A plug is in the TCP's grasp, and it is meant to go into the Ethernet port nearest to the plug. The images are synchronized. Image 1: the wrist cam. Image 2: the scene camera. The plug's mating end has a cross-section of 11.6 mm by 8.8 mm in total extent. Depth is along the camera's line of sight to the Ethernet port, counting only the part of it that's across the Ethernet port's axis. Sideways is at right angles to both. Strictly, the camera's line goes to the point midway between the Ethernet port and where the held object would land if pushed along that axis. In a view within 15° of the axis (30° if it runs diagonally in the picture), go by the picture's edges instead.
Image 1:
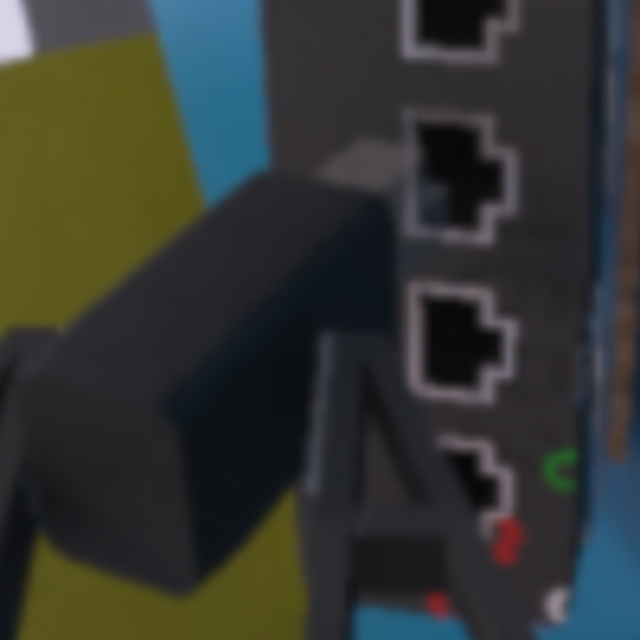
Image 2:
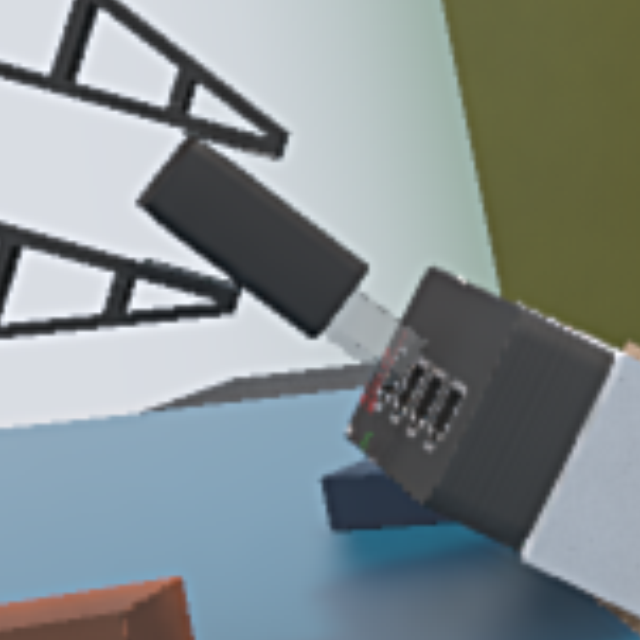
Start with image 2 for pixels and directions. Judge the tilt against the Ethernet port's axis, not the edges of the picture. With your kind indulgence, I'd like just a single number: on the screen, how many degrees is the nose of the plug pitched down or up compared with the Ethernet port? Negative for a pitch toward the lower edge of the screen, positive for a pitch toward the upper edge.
-11°
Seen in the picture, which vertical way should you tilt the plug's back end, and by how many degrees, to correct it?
Down, 11°
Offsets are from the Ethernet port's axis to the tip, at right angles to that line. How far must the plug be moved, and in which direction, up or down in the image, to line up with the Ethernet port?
4.3 mm down
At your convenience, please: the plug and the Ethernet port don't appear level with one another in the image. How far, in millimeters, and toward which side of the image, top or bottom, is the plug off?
Toward the top, 4.3 mm
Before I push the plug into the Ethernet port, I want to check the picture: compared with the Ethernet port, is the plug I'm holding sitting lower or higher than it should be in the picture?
higher
